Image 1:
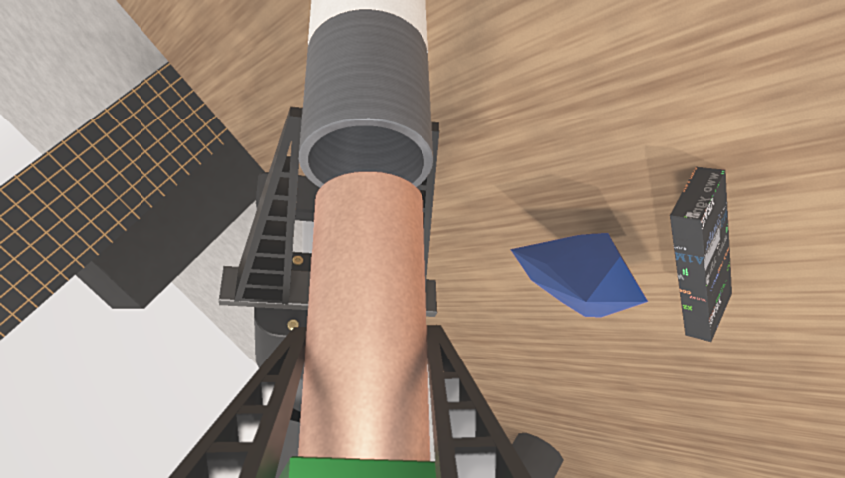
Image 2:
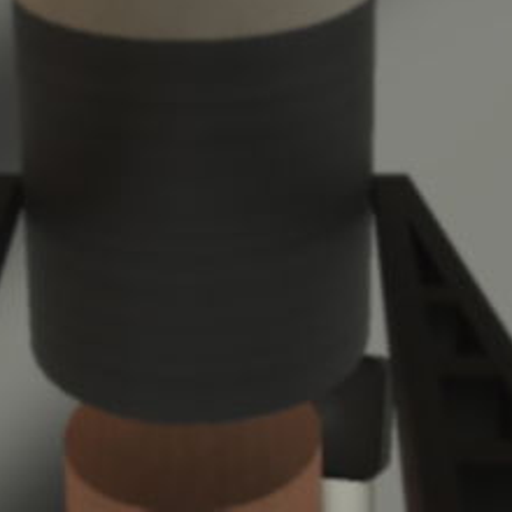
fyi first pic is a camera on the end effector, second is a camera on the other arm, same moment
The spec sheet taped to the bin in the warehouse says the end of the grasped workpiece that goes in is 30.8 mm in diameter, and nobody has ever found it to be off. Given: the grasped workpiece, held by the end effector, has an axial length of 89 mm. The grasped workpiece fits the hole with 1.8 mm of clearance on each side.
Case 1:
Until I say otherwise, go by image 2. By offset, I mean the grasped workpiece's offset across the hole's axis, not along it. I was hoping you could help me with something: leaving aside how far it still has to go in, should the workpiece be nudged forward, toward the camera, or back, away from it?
back

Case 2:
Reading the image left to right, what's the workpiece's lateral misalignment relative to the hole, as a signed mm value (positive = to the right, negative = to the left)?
-1.2 mm

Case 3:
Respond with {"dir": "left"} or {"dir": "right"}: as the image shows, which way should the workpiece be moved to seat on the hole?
{"dir": "right"}
